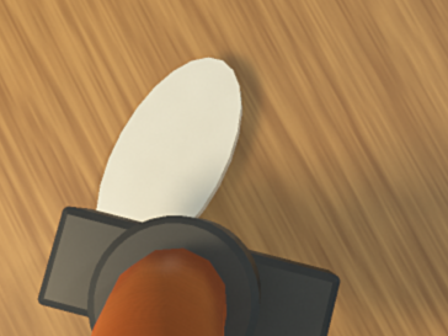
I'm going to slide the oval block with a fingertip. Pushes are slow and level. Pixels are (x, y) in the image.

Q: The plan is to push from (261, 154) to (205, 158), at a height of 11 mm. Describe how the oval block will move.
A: It slides along with almost no turn.

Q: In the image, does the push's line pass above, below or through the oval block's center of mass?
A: Through it

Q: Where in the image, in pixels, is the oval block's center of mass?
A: (171, 159)

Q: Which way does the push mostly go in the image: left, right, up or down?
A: left
